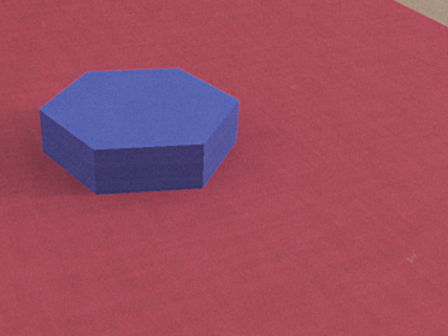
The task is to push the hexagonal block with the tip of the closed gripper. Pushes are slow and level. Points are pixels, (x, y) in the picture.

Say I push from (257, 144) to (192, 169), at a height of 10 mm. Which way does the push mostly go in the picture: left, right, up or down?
left

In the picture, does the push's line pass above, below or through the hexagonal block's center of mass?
Below it

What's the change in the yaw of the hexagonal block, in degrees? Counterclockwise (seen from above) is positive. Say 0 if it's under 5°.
-15
